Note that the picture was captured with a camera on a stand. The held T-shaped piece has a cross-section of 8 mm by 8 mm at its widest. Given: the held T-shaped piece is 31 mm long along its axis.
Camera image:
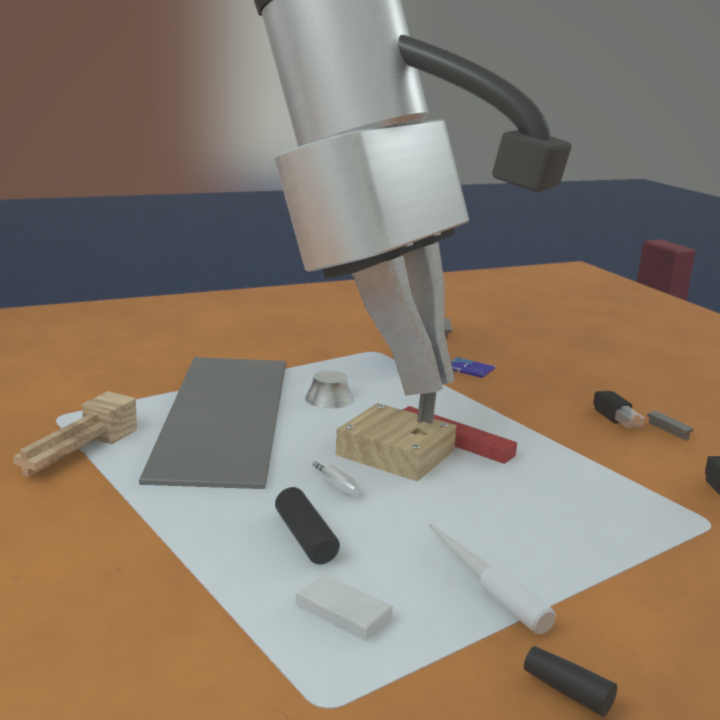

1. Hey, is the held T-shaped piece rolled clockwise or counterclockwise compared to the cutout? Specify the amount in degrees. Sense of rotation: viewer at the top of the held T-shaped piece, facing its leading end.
Can't tell exactly from this view: somewhere between 28° clockwise and 7° counterclockwise. I'd look again from closer, or from another side.

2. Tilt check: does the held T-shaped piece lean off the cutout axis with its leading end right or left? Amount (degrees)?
left, 2°

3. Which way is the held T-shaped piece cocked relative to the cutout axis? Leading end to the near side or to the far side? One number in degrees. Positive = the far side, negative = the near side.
+1

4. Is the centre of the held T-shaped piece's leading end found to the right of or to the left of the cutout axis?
right

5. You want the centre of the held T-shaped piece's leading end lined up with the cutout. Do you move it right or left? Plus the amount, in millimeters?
left, 2.7 mm

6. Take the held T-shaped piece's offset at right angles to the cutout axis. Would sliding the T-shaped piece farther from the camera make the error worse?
Yes
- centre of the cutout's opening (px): [420, 432]
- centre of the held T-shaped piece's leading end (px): [425, 421]
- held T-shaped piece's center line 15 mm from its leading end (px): [428, 398]
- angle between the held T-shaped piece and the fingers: 23°
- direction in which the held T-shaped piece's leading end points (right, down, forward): [-0.08, 0.93, 0.37]
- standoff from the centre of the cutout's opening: 4.2 mm
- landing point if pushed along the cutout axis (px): [425, 428]
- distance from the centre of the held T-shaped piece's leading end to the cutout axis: 6.6 mm
